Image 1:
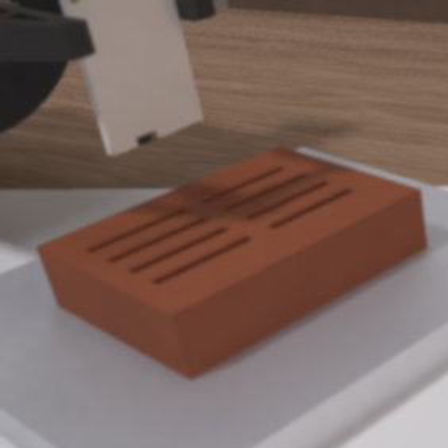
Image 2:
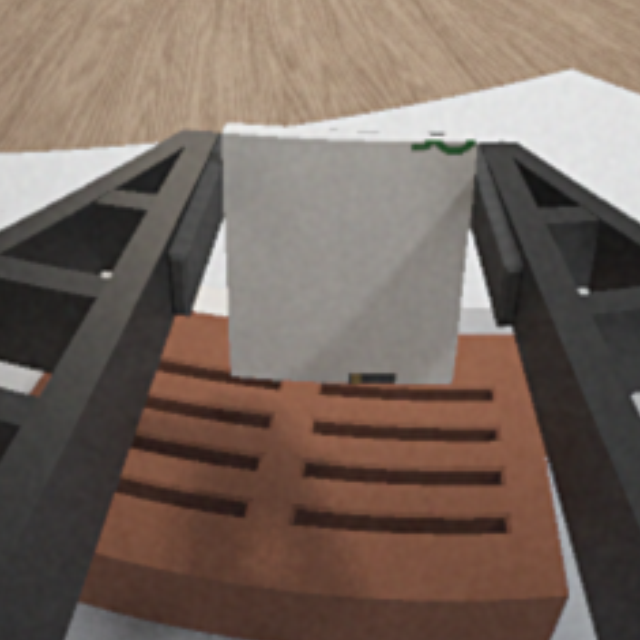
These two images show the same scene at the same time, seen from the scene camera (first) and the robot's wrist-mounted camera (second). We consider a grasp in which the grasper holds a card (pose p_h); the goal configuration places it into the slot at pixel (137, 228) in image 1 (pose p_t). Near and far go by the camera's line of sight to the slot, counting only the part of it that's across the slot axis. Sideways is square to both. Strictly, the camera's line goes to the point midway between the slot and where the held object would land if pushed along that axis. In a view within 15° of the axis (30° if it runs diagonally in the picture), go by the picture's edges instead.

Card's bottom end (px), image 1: (157,136)
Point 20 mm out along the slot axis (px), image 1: (111,144)
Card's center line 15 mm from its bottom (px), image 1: (138,67)
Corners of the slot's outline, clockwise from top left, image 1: (84,248), (179,207), (186,210), (91,251)
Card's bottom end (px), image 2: (341,378)
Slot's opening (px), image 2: (400,522)
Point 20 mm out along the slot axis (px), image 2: (411,419)
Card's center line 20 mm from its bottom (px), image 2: (346,238)
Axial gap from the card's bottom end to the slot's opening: 20 mm
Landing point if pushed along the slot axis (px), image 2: (338,484)
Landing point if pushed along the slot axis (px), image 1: (181,222)

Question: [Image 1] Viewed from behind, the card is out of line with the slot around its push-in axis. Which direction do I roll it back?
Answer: Clockwise

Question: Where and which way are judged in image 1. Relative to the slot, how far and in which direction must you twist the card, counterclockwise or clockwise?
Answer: Twist it 4° clockwise.

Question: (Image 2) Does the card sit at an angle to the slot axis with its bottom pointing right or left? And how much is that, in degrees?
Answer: 0°

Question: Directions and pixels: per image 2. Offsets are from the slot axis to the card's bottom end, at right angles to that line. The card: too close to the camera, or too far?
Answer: Too far

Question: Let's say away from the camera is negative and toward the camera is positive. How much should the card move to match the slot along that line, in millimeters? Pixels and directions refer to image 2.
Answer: +6 mm
